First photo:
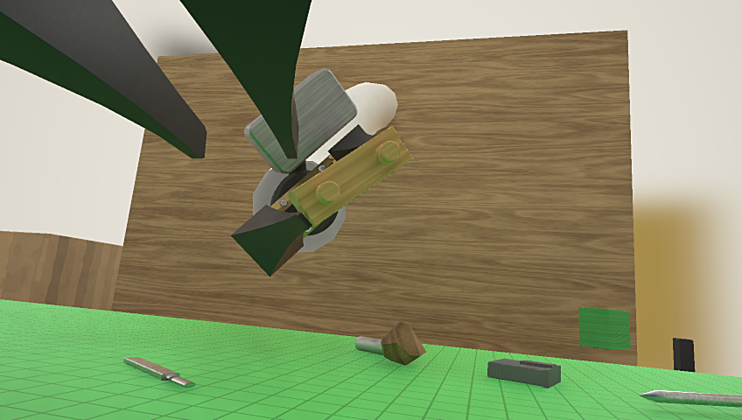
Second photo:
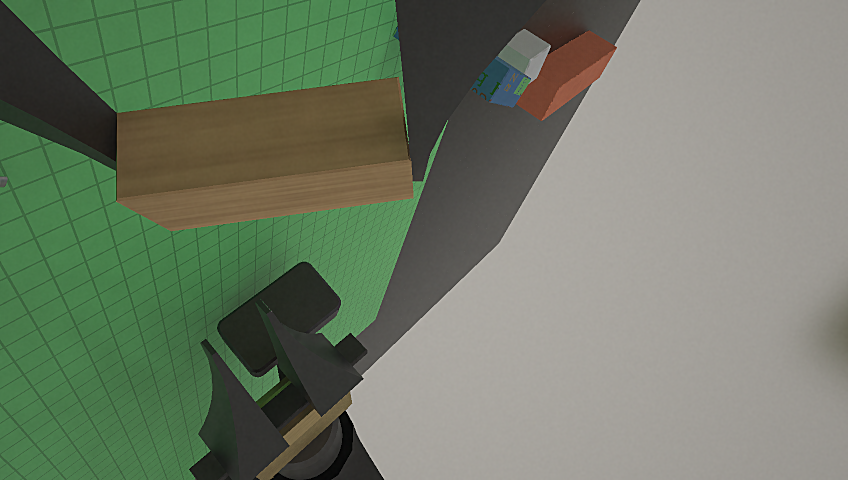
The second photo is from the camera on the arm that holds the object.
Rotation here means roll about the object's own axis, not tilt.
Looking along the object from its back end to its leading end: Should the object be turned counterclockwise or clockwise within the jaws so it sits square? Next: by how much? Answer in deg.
8 degrees clockwise
